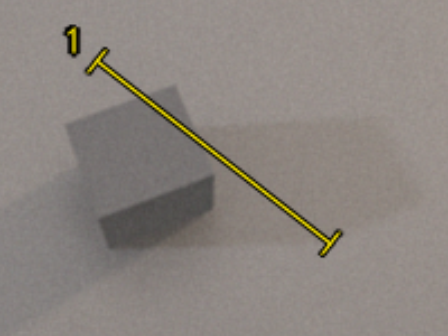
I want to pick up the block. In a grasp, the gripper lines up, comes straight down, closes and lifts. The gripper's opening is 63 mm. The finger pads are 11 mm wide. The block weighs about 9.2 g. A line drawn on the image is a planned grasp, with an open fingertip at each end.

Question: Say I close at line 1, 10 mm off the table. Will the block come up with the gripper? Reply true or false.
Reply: false
